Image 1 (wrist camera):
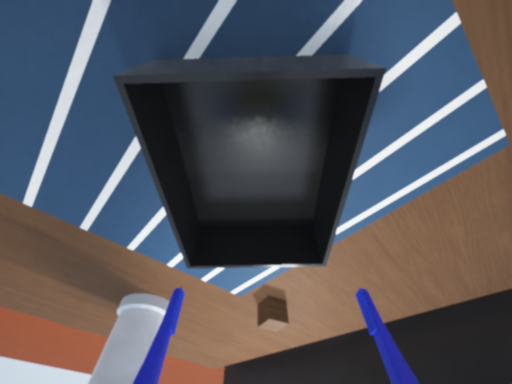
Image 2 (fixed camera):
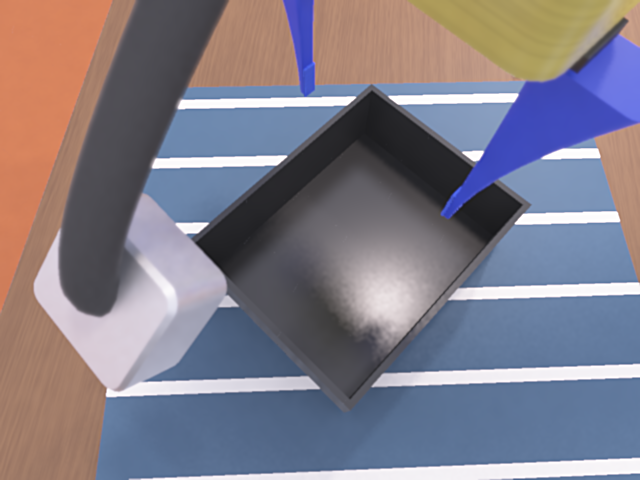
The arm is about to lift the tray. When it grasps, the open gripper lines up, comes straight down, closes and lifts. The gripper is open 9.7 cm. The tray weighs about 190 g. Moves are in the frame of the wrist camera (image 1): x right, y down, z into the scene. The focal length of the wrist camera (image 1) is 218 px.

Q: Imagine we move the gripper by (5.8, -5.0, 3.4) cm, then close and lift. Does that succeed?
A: No

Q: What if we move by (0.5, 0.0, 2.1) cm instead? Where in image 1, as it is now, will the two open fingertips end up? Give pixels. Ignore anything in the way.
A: (201, 276) and (350, 276)

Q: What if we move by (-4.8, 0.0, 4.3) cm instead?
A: (138, 264) and (266, 265)

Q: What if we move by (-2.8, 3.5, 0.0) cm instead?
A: (134, 354) and (307, 354)

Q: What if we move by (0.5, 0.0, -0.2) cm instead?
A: (190, 292) and (367, 293)

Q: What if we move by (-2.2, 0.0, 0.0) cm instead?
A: (143, 290) and (317, 291)

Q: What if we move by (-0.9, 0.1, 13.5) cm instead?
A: (213, 239) and (296, 240)

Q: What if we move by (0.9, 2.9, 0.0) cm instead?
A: (200, 342) and (373, 342)

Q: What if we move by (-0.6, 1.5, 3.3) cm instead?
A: (190, 291) and (327, 291)
